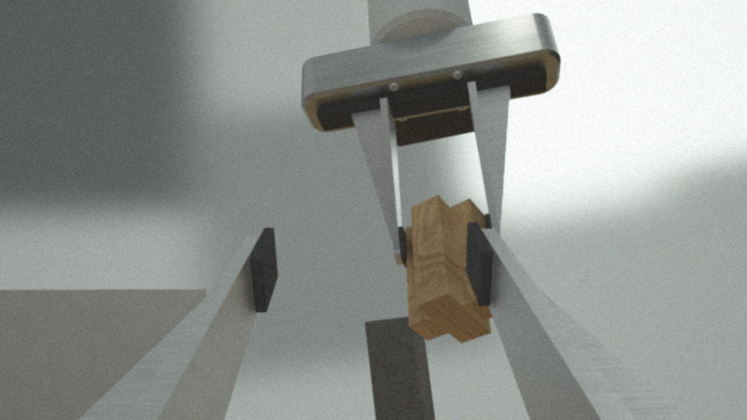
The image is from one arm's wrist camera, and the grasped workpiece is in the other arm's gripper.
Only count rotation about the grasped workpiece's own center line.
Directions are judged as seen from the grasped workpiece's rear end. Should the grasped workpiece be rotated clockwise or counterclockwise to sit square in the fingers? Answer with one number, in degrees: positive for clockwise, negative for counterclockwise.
-23.4

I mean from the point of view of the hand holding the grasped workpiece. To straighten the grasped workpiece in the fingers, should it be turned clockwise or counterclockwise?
Counterclockwise

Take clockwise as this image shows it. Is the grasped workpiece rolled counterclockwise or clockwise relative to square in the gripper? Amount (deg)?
23.4° counterclockwise

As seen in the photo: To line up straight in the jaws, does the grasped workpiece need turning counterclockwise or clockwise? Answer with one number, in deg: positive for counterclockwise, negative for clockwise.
-23.4
